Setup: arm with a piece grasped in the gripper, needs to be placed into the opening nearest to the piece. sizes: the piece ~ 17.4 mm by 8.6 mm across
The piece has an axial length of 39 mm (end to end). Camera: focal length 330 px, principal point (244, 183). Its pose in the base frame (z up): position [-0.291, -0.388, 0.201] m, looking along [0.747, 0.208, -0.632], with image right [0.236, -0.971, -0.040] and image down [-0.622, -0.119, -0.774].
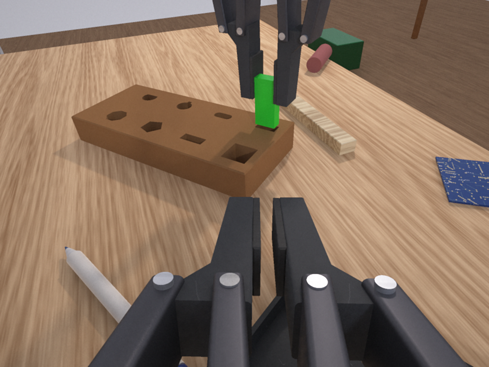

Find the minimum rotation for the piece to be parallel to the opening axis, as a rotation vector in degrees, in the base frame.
[0, 0, 0]
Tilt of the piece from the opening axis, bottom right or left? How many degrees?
0°
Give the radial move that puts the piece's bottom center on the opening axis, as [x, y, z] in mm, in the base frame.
[0.0, 0.1, 0.0]
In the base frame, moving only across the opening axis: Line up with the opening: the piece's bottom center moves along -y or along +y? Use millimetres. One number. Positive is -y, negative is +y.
0
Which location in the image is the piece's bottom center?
(267, 123)
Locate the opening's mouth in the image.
(266, 126)
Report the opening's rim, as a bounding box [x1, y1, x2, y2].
[254, 122, 279, 132]
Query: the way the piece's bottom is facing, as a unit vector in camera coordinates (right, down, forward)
[0.04, 0.77, 0.63]
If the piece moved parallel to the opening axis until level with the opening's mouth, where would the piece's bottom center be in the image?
(267, 126)
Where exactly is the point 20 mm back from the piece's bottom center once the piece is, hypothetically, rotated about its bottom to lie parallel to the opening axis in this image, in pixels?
(267, 101)
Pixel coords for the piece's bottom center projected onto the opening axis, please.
(266, 123)
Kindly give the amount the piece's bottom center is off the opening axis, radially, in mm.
0
